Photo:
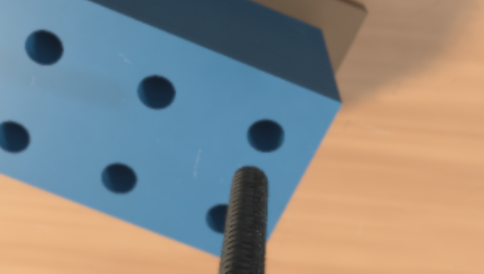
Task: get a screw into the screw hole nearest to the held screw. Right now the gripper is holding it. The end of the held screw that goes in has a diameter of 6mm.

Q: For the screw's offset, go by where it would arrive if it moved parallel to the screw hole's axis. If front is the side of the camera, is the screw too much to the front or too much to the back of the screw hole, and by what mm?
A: Too much to the front, 1.8 mm.
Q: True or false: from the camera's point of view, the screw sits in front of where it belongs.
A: True
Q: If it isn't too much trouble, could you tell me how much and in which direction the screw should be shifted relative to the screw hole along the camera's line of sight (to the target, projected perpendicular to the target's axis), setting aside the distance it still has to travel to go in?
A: 1.8 mm away from the camera
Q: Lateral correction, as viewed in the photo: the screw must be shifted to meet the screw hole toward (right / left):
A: Right
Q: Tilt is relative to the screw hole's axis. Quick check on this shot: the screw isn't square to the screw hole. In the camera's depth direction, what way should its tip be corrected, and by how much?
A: Toward the camera, 5°
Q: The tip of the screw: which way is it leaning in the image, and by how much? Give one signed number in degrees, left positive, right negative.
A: -3°
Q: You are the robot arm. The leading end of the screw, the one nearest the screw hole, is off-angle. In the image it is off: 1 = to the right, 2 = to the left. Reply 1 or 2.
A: 1
